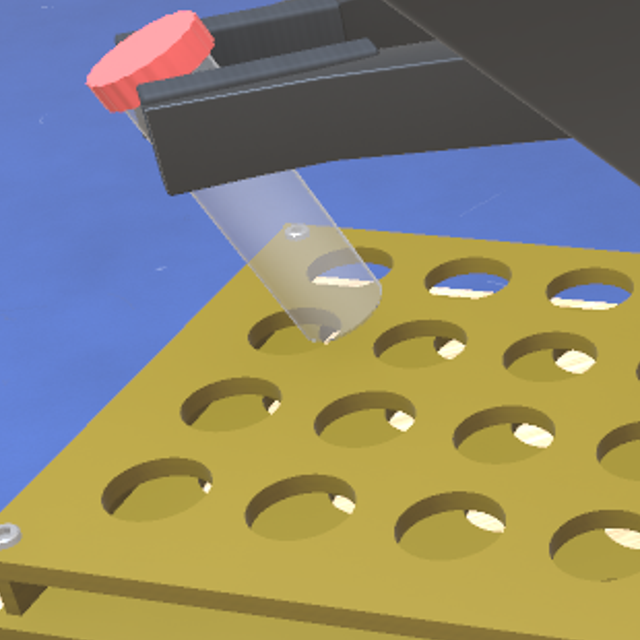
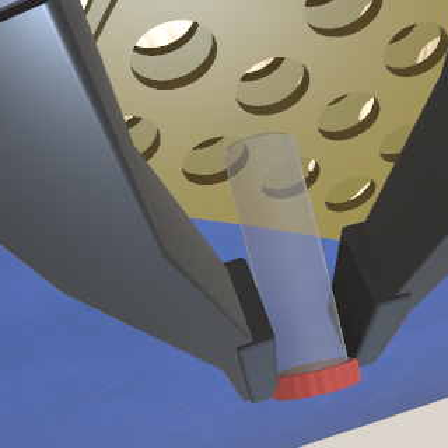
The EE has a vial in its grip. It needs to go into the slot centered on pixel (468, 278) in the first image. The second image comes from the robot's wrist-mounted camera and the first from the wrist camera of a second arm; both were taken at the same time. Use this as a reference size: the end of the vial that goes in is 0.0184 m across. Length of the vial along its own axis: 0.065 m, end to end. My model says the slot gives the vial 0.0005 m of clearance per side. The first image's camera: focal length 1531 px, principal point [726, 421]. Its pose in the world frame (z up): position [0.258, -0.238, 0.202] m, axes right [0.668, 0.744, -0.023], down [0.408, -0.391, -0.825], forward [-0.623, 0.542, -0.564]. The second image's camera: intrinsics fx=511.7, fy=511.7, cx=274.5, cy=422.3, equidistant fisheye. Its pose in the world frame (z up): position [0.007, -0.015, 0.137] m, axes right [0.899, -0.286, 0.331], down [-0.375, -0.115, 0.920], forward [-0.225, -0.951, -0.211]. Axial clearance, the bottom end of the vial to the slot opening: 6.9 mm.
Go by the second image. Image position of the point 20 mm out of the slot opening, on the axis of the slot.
[196, 108]
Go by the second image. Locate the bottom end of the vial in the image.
[257, 145]
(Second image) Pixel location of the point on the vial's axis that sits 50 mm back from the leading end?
[304, 330]
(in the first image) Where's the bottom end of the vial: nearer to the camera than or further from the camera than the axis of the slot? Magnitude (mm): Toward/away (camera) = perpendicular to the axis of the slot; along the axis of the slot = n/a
Nearer, 20.9 mm
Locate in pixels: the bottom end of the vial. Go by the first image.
[346, 314]
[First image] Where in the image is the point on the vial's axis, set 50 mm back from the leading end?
[193, 116]
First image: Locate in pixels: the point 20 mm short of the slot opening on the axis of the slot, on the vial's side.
[457, 195]
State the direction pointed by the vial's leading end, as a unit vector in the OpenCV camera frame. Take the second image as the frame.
[-0.23, -0.95, -0.19]
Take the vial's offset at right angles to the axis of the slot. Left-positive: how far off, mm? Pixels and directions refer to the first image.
26.3 mm
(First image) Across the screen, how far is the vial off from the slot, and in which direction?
26.3 mm to the left
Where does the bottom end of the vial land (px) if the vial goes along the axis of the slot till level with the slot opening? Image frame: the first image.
[351, 342]
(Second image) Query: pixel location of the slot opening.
[174, 56]
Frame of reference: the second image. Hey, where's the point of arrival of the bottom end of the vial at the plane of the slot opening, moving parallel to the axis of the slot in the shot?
[249, 128]
